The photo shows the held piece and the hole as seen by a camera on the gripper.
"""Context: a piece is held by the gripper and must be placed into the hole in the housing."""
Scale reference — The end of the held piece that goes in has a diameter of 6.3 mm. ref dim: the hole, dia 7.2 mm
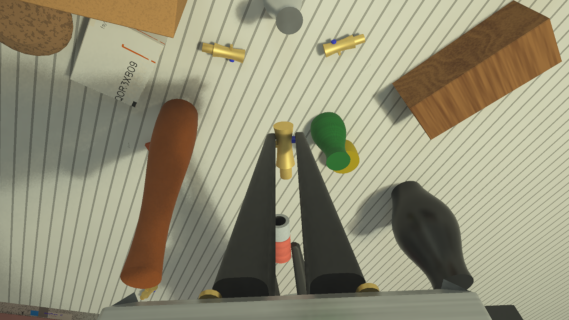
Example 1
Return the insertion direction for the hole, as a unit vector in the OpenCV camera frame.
[0.05, 0.85, 0.52]

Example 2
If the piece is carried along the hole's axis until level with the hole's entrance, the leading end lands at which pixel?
[286, 190]

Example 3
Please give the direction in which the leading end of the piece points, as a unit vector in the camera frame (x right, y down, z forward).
[0.05, 0.86, 0.51]

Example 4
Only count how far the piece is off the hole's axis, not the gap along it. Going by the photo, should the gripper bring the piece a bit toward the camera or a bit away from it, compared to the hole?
A bit toward the camera, 23.9 mm.

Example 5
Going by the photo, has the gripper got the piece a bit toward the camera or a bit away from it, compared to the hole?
A bit away from the camera, 23.9 mm.

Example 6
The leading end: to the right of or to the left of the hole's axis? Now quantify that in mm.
Right, 5.2 mm

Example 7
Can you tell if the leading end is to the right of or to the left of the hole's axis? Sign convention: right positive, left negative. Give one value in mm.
5.2

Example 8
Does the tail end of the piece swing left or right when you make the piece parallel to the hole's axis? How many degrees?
0°

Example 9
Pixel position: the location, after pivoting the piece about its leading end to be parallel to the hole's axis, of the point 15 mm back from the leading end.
[284, 151]

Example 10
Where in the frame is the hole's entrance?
[278, 220]

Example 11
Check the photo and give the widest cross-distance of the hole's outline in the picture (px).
15 px

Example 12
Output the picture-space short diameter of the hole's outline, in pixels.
10 px

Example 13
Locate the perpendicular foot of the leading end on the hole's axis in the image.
[277, 205]

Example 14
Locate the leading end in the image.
[286, 176]

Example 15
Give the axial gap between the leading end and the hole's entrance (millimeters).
9.1 mm

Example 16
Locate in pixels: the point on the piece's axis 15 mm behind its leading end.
[284, 151]

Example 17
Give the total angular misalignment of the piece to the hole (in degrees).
0°
